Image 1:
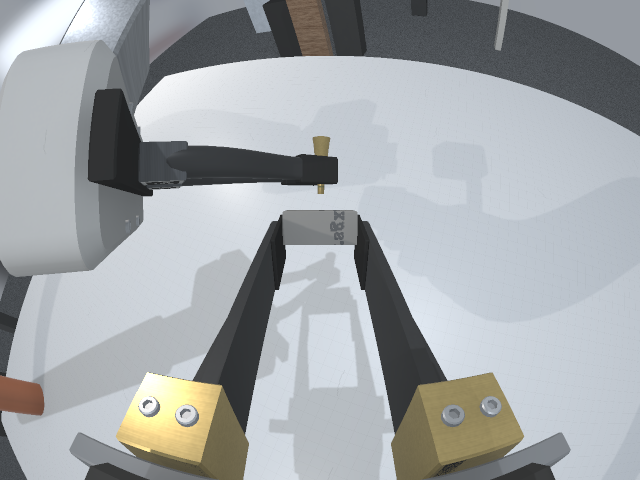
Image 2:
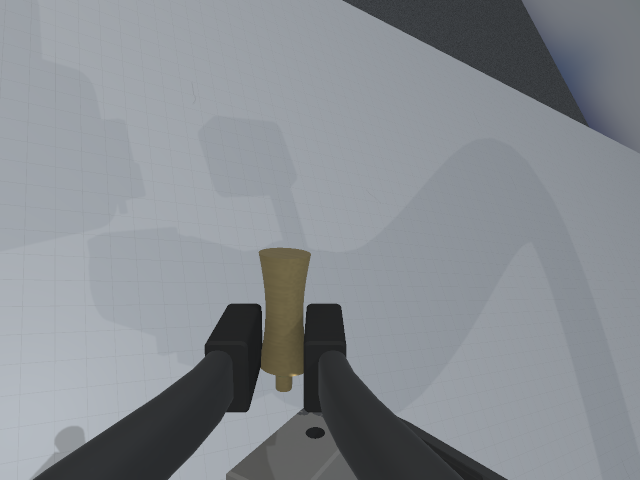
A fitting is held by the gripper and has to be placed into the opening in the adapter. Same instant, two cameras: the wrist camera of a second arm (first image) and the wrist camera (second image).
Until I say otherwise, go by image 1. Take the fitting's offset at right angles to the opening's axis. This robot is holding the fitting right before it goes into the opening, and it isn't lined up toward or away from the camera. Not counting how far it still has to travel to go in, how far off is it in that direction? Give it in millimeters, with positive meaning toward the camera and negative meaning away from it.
-7.5 mm

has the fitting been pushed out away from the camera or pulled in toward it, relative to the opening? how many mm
pushed out away from the camera, 7.5 mm

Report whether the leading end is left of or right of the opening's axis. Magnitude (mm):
0.5 mm left

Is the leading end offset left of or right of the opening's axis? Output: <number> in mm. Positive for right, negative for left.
-0.5

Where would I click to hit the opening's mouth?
x=321, y=210

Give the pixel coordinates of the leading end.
x=320, y=194

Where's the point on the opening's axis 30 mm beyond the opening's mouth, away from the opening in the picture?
x=321, y=149

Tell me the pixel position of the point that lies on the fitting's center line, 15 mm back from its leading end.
x=321, y=165

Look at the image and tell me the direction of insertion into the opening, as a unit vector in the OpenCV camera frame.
[0.00, 0.99, 0.15]

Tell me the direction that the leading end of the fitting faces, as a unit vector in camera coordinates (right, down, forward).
[-0.01, 0.99, 0.17]

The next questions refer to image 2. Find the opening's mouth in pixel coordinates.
x=315, y=432

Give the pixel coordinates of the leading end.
x=283, y=388

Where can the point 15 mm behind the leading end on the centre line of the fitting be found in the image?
x=284, y=321

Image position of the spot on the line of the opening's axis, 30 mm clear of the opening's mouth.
x=315, y=294

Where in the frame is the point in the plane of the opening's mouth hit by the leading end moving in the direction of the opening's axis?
x=284, y=423

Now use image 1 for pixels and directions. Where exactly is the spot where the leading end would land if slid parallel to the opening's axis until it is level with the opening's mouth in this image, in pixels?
x=320, y=209

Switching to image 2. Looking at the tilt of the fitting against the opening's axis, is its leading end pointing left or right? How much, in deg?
1° left

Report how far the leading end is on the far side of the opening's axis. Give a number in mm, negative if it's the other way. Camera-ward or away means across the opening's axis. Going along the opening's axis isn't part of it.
3.8

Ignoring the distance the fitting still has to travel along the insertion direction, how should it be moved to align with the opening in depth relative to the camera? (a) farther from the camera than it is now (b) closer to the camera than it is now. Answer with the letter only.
b
